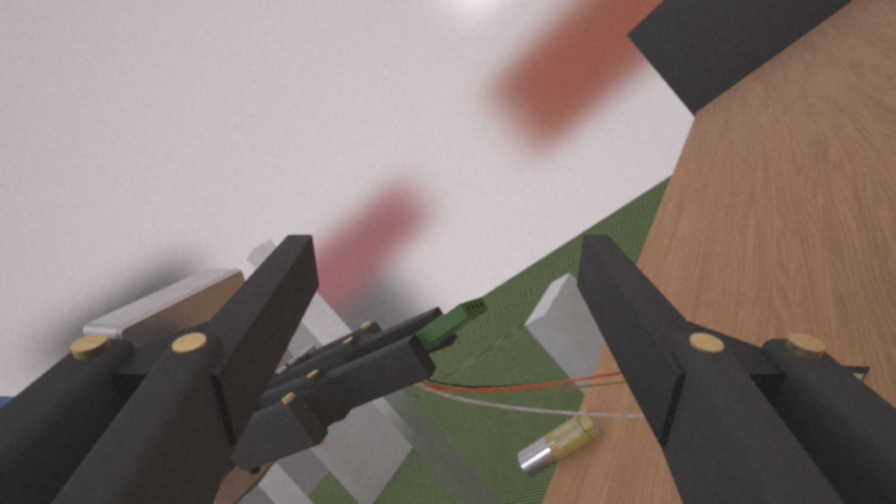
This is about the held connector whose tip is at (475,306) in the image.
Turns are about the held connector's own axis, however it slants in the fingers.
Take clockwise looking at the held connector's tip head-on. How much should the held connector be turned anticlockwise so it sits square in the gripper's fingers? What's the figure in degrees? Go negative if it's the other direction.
+19

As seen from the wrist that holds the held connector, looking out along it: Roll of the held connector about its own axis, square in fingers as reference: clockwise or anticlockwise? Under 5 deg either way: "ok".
Anticlockwise
